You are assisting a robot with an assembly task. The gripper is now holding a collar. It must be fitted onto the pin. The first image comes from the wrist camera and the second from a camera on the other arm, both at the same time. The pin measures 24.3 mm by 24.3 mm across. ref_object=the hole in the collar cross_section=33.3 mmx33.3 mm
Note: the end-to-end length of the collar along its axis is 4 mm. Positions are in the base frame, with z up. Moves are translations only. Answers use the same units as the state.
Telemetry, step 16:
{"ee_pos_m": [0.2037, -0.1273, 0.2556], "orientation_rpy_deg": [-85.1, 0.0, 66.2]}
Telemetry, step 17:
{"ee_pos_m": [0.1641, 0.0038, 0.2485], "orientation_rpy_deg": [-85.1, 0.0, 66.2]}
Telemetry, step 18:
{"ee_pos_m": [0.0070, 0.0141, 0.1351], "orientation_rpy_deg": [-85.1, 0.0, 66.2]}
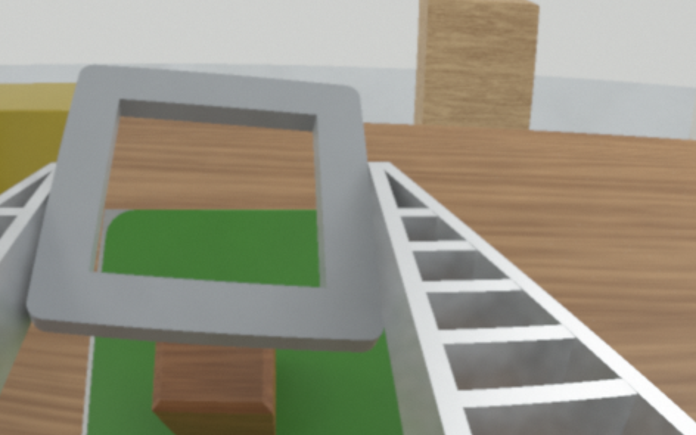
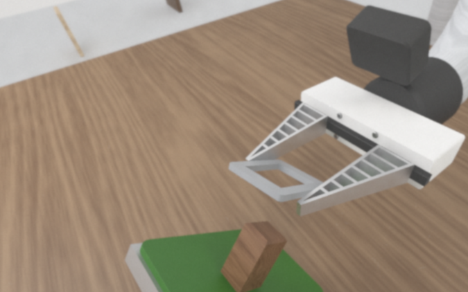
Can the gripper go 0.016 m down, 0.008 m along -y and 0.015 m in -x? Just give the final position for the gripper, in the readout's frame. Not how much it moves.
[-0.0080, 0.0061, 0.1191]
